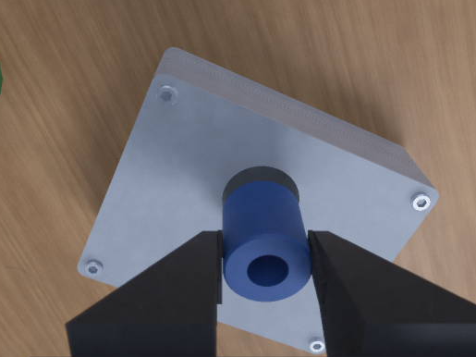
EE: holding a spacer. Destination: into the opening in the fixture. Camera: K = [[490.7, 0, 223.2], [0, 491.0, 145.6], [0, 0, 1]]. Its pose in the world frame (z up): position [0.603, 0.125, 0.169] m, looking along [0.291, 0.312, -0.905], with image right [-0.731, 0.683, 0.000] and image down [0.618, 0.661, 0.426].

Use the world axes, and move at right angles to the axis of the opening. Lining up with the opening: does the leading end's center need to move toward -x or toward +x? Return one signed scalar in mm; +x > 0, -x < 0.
-1.2
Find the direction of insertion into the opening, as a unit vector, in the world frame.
[0.00, 0.00, -1.00]
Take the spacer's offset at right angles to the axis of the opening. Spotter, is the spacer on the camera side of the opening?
No
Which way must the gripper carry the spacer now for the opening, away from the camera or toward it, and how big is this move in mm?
Toward the camera, 1.5 mm.
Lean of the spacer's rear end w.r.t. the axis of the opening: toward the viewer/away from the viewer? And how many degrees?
3° away
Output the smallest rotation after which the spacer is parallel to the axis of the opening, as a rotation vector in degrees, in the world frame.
[3, -2, 0]
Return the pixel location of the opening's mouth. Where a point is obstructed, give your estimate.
(260, 200)
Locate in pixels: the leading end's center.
(260, 213)
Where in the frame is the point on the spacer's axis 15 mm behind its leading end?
(264, 244)
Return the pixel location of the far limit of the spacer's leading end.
(264, 243)
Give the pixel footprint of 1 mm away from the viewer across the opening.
2.6
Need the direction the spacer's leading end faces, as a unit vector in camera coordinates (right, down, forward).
[-0.01, -0.48, 0.88]
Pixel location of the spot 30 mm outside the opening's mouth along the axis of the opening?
(268, 259)
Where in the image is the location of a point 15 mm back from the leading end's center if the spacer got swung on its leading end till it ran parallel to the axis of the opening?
(264, 242)
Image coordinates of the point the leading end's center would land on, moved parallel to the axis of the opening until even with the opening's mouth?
(259, 204)
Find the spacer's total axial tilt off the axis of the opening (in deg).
3
